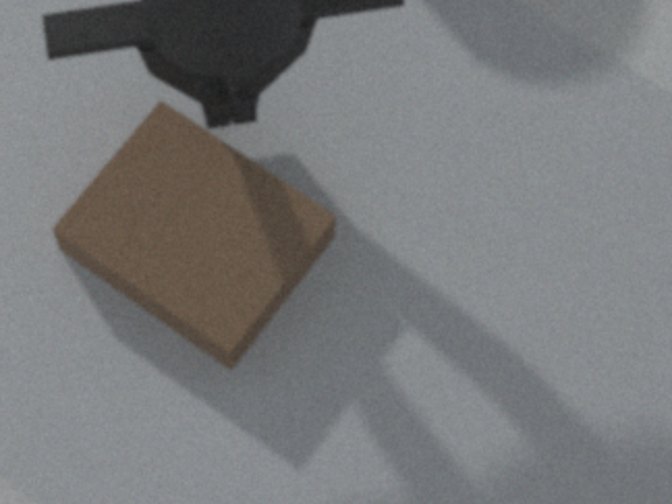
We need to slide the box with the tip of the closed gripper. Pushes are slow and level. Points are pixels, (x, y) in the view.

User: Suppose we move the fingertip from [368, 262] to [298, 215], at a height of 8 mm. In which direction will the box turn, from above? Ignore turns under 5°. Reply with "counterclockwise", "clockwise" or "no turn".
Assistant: counterclockwise

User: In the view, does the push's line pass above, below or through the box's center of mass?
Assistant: Above it

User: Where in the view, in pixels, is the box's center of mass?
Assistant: [195, 233]

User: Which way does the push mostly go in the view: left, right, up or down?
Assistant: left
